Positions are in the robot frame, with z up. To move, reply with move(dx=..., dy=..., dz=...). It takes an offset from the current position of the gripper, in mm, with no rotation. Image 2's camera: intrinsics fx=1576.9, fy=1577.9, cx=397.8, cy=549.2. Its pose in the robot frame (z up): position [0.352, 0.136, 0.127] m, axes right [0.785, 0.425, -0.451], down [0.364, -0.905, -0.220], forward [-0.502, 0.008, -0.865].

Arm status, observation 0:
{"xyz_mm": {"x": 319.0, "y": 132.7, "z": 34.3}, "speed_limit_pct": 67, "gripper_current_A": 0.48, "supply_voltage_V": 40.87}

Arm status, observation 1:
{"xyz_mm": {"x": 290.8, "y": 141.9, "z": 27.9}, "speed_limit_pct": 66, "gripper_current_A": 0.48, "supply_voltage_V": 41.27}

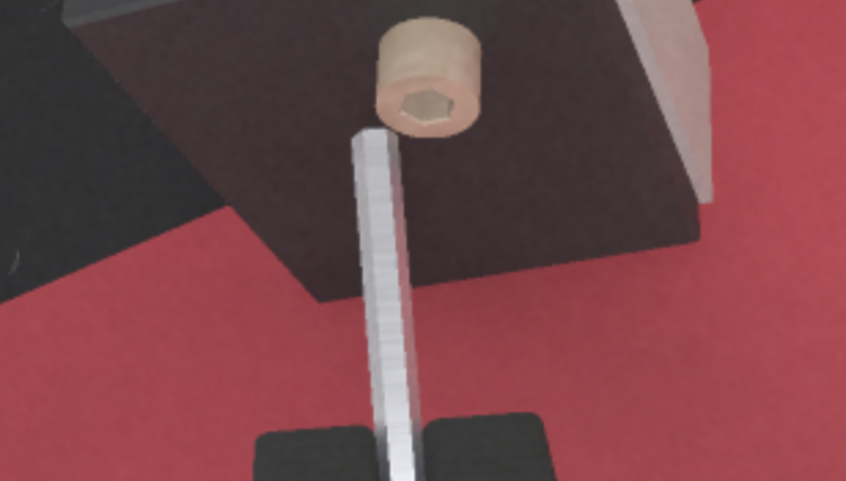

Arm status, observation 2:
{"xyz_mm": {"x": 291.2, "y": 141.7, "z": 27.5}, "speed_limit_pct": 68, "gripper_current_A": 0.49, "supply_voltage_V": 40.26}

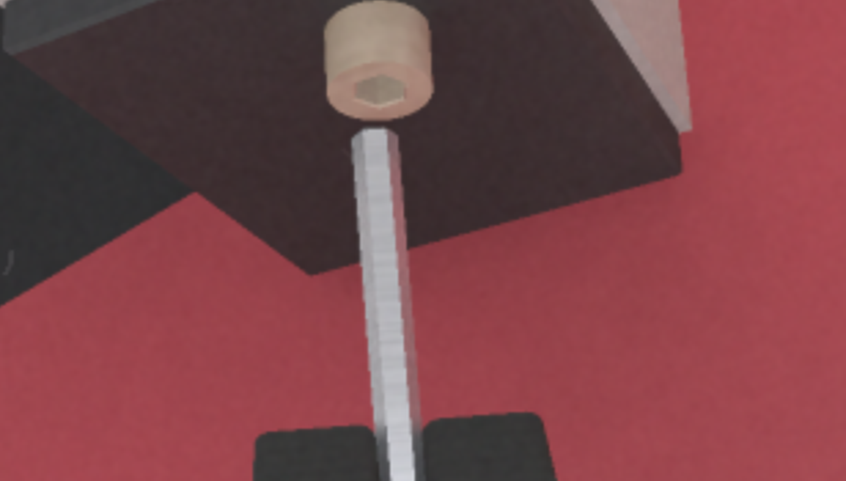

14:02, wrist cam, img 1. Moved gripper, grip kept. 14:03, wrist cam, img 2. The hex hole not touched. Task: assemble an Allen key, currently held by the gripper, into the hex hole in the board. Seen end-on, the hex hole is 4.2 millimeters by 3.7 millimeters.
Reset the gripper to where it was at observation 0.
move(dx=27.8, dy=-9.0, dz=6.8)

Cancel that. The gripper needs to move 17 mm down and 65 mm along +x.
move(dx=65.0, dy=0.0, dz=-17.0)

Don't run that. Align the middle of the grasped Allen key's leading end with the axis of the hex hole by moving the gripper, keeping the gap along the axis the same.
move(dx=0.5, dy=0.3, dz=-0.1)
